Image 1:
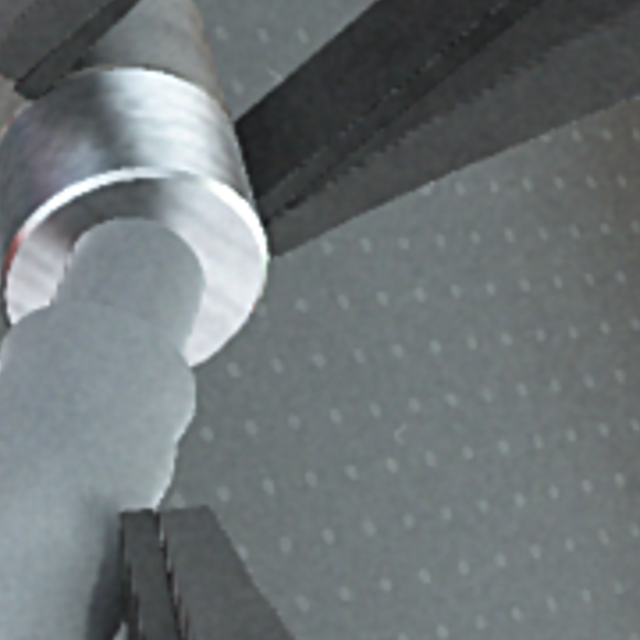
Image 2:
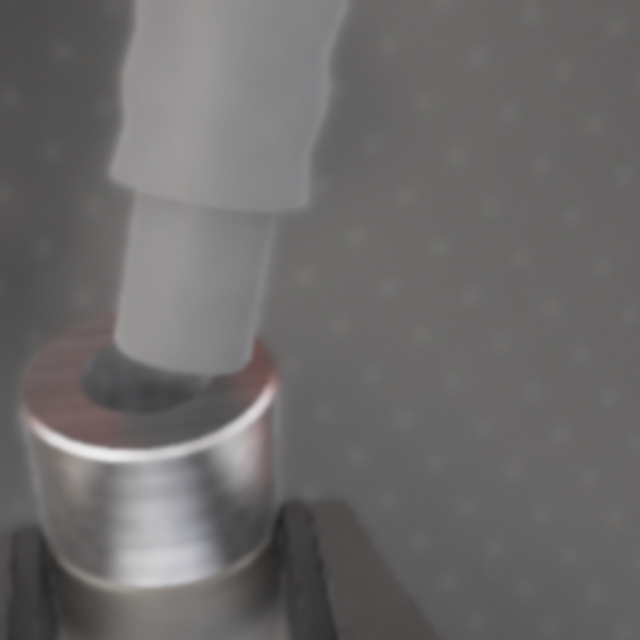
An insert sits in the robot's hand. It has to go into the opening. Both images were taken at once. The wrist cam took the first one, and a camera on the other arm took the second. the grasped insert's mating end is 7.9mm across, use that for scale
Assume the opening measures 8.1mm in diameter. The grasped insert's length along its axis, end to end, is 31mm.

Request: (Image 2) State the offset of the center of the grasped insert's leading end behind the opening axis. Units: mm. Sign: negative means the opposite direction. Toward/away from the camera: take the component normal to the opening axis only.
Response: -2.1
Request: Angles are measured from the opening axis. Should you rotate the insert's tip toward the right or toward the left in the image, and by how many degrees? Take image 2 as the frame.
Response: Toward the right, 14°
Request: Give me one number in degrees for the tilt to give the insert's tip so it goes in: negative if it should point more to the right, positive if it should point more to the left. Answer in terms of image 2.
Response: -14°
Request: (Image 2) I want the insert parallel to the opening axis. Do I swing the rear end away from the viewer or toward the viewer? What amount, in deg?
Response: 17 degrees toward
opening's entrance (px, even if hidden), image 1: [133, 287]
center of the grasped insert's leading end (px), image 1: [138, 272]
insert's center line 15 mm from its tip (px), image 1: [66, 457]
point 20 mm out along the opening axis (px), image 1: [182, 531]
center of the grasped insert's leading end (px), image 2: [181, 353]
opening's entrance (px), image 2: [145, 373]
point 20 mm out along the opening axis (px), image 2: [109, 33]
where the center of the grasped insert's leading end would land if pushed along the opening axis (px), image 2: [184, 389]
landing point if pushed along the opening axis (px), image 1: [132, 244]
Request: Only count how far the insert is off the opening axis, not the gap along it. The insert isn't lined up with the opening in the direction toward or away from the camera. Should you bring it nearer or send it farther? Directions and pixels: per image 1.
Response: Farther
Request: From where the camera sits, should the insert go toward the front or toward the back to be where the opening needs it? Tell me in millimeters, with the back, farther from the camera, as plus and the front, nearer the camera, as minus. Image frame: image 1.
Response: +3.0 mm
